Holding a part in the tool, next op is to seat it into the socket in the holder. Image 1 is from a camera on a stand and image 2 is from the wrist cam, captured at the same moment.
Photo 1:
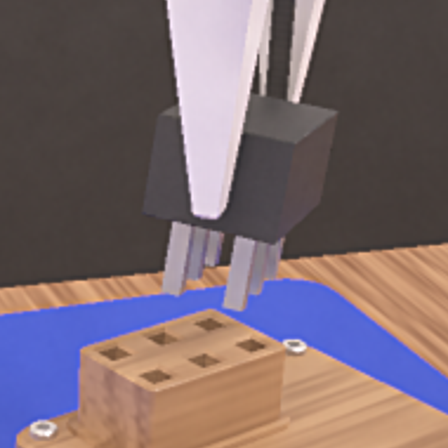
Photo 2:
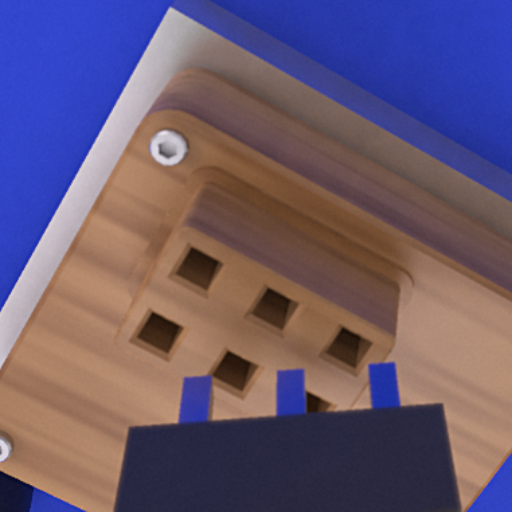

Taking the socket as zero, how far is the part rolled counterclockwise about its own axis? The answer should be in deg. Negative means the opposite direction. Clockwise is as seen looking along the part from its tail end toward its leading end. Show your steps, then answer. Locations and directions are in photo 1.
Across its leading end, its midline runs from (181, 274) to (259, 293)
Matched to the socket, that would run from (193, 271) to (248, 297)
So it's rolled about 32° counterclockwise
Answer: 32
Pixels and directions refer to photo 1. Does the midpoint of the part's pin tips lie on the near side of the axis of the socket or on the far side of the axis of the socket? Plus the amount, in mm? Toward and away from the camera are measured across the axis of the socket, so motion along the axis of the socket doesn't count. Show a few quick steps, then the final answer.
Photo 1: leading end at (220, 283), socket at (183, 346)
Photo 2: leading end at (293, 416), socket at (254, 342)
Let g be the gap along the axis, d the offset away from photo 1's camera, and s the offset to the right in photo 1
s ≈ 6.2 mm
In photo 1 it looks 12.4 mm out along the axis: 0.91 g + 0.42 d = 12.4
In photo 2 it looks 7.9 mm across the axis (right is positive): 0.84 d + 0.54 s = 7.9
Solving: g = 11.1 mm, d = 5.4 mm
Answer: Far side, 5.4 mm
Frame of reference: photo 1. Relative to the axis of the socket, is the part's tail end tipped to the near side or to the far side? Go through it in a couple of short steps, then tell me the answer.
If it were straight, the part would be seen about 68° from end-on
It's seen about 73° from end-on
Its tail end leans 73 - 68 = 5° to the far side, so its leading end points to the near side
Answer: Far side
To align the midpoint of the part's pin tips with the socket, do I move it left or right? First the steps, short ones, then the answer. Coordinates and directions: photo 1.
Leading end at (220, 283), socket at (183, 346)
Gap along the axis ≈ 11.2 mm
Pushed straight in, it lands at (216, 337)
Its miss has a component of 32.2 px right
Scale that way ≈ 5.18 px/mm
Offset = 32.2 / 5.18 = 6.2 mm
Answer: Left
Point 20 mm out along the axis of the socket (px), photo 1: (189, 249)
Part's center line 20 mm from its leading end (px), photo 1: (239, 182)
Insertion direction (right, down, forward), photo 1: [-0.02, 0.88, 0.48]
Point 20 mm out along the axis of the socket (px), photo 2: (229, 426)
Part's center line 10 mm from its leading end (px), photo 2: (293, 467)
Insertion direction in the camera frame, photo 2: [0.00, -0.36, 0.93]
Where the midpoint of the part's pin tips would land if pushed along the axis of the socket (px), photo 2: (303, 370)
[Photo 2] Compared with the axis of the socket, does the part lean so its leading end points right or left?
Left
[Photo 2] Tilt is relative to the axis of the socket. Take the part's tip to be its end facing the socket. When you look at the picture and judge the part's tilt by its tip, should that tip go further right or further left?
The tip should go further right.
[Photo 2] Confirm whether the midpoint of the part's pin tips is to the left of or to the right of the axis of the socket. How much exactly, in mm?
Right, 7.8 mm
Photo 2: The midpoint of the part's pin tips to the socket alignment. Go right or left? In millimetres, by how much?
Left, 7.8 mm
